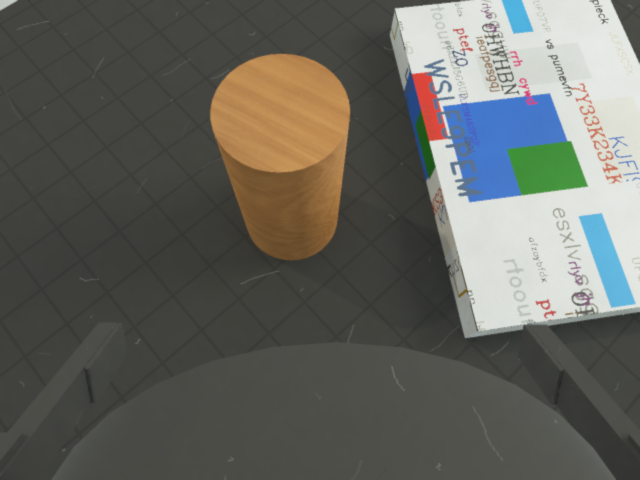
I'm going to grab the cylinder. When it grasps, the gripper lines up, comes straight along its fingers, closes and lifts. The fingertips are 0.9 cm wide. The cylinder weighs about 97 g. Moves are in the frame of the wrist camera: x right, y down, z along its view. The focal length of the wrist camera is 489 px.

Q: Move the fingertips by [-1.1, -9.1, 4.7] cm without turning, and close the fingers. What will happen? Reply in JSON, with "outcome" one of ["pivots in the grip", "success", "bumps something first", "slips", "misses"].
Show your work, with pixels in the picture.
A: Open fingertips: [148, 49] and [434, 52]
Their height above the table: 9.5 cm
Way in: clear.
The fingers overlap it by 0.1 cm from their tips.
They meet a corner or a slope.
That's too steep for friction to hold.
Answer: {"outcome": "slips"}
